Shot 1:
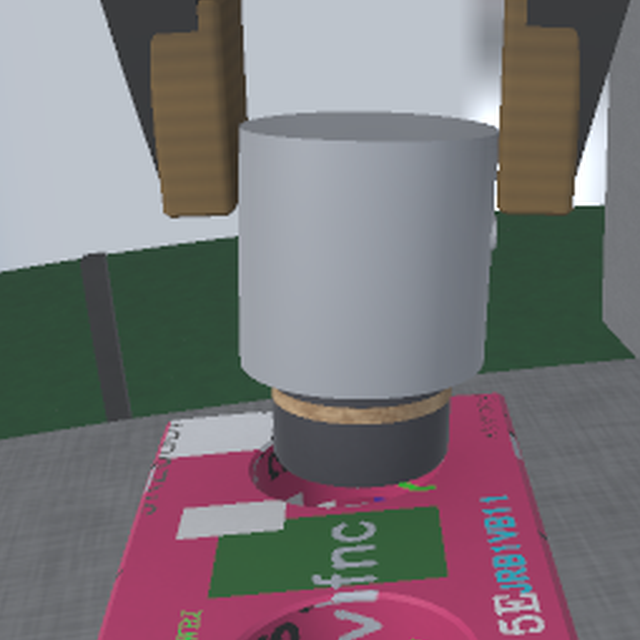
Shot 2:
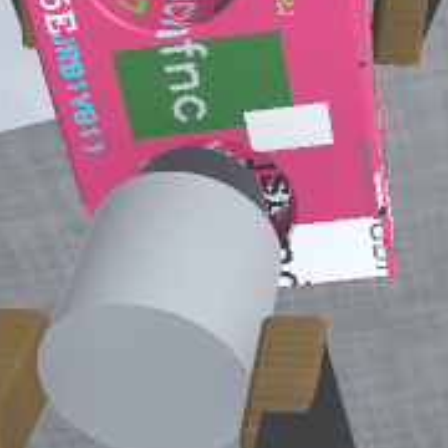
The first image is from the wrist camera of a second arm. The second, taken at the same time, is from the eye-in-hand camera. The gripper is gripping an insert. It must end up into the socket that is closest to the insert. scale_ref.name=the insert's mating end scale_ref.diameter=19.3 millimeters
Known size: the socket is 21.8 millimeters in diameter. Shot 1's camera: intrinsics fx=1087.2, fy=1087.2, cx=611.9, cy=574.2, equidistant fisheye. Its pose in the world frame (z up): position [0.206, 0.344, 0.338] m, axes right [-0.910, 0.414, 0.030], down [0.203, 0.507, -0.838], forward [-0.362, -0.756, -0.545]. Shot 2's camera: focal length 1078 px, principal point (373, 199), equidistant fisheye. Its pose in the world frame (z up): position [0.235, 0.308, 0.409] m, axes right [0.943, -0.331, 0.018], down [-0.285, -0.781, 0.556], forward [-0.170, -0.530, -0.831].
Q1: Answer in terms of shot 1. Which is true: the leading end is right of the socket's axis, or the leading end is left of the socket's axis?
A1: Right
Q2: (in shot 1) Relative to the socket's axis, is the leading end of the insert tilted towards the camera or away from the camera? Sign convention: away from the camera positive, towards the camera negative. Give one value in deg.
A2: -2
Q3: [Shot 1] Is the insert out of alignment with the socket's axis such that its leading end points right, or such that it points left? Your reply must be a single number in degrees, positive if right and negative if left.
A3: -5
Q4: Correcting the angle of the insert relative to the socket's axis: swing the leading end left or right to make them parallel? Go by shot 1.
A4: Right
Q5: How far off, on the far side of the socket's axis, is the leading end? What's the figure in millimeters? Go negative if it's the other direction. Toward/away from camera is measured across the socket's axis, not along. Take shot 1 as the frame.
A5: -3.1
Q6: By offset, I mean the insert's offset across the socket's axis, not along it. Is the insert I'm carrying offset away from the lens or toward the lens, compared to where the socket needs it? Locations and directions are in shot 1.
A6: It's offset toward the lens.
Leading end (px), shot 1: (361, 451)
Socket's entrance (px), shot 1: (347, 457)
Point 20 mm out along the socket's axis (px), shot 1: (332, 289)
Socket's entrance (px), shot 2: (218, 208)
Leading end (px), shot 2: (200, 200)
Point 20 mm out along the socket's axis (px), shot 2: (202, 297)
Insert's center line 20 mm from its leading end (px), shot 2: (171, 296)
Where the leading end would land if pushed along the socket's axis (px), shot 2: (202, 192)
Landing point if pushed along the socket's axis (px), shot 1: (362, 468)
